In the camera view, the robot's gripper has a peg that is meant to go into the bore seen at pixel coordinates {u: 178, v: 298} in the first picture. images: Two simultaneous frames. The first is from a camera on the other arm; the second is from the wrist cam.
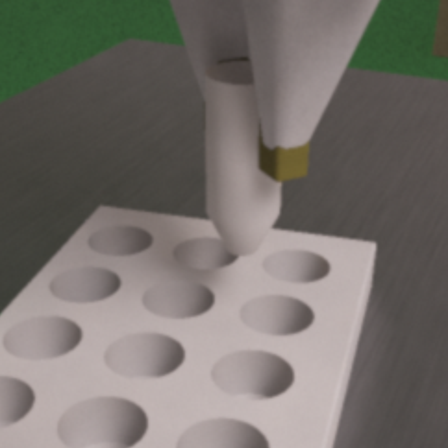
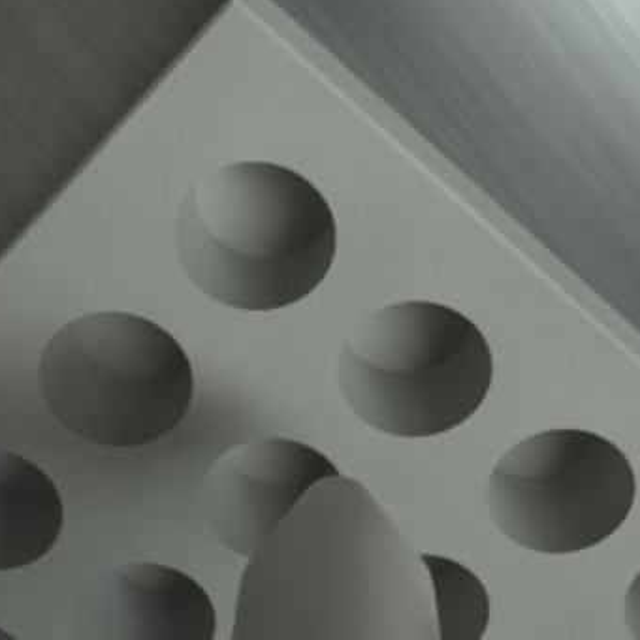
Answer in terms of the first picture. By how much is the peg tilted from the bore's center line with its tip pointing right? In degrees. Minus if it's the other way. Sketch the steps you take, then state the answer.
Tip at (242, 248)
30 mm back along its center line: (244, 138)
If it were straight, that would be at (245, 137)
The difference has a component of 1.5 px left
At about 4.22 px/mm, that's 1.5 / 4.22 = 0.4 mm
Its back end leans asin(0.4 / 30) = 1° that way, so its tip points right
Answer: 1

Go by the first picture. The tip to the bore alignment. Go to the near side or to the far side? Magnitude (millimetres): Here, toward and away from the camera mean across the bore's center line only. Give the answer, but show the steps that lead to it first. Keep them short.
The first picture: tip at (242, 248), bore at (178, 298)
The second picture: tip at (336, 505), bore at (274, 501)
Let g be the gap along the axis, d the offset away from the first picture's camera, and s the offset to the right in the first picture
s ≈ 16.4 mm
In the first picture it looks 12.6 mm out along the axis: 0.85 g + 0.53 d - 0.02 s = 12.6
In the second picture it looks 6.7 mm across the axis (right is positive): -0.93 d + 0.36 s = 6.7
Solving: g = 15.7 mm, d = -0.9 mm
Answer: 0.9 mm to the far side
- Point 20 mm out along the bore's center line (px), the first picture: (177, 232)
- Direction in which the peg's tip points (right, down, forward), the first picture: [0.00, 0.85, 0.52]
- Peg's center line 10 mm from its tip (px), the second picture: (336, 590)
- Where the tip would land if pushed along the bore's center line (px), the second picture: (337, 407)
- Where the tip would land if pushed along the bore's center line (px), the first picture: (240, 301)

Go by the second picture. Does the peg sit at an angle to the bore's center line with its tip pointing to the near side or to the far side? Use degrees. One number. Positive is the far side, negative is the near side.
-1

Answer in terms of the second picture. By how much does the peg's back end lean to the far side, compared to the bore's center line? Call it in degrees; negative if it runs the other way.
1
